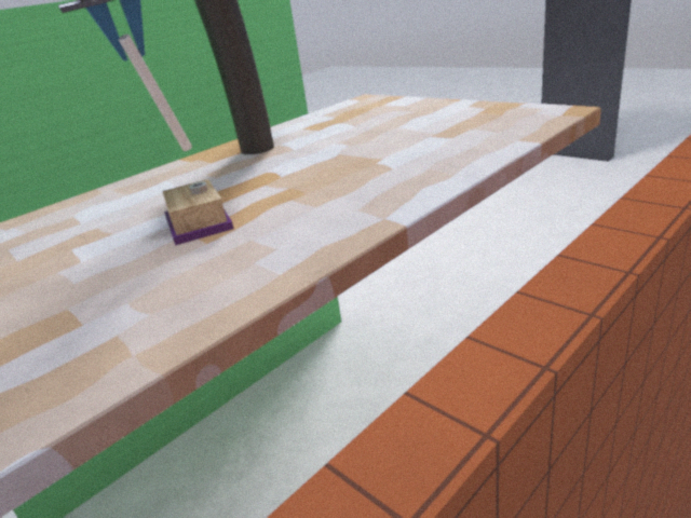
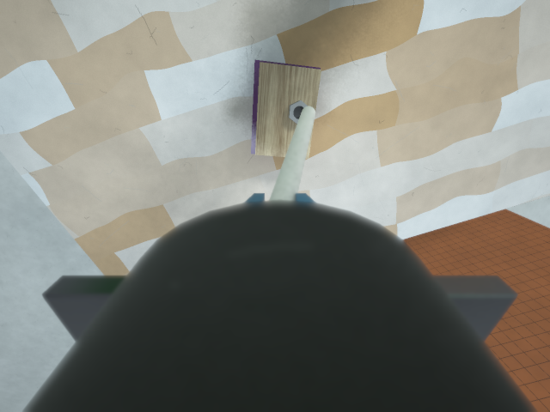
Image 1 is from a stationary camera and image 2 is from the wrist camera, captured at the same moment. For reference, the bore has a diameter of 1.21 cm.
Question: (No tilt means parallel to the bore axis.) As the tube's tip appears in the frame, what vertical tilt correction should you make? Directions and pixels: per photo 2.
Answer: Tip tilted down

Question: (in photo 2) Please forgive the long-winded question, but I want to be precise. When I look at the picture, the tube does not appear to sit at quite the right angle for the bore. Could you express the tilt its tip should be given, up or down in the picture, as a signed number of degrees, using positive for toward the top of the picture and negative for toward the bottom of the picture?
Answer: -15°

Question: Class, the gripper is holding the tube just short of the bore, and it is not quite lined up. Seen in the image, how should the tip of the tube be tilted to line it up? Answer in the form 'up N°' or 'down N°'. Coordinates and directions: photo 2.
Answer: down 15°

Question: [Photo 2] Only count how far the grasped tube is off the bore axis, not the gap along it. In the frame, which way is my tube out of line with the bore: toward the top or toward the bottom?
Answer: top

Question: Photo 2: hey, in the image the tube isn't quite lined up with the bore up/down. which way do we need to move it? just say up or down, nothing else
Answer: down

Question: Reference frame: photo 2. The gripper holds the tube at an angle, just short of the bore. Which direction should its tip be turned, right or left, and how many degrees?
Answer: Left, 16 degrees

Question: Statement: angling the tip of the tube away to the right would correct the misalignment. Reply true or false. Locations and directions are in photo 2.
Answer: false

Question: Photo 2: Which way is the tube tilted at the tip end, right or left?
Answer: Right
